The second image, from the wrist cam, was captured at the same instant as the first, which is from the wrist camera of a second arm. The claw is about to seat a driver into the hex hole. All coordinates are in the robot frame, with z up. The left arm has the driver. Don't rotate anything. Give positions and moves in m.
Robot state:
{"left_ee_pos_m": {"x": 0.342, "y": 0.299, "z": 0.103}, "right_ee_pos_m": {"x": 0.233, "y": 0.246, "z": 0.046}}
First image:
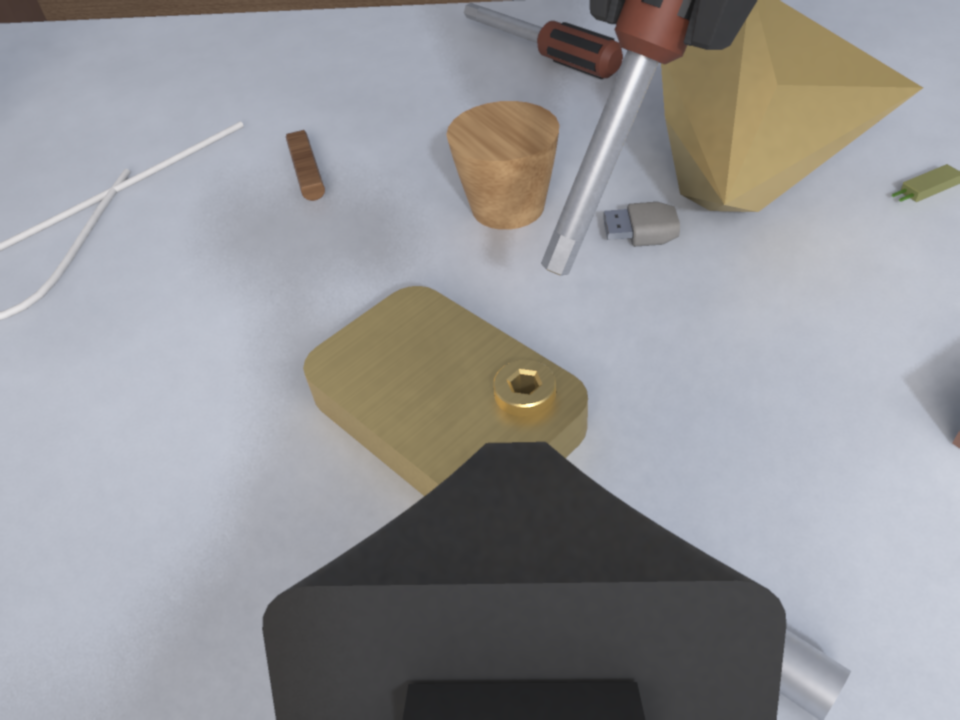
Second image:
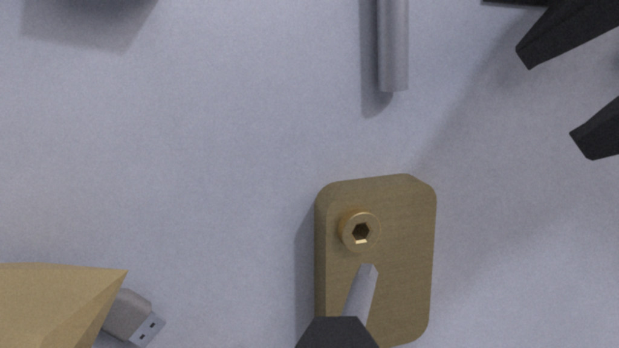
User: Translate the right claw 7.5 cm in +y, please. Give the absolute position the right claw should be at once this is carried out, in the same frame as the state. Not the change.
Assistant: {"x": 0.233, "y": 0.321, "z": 0.046}

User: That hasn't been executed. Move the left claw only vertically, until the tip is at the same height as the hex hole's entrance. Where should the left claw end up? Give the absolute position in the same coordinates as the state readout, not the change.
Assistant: {"x": 0.342, "y": 0.299, "z": 0.070}
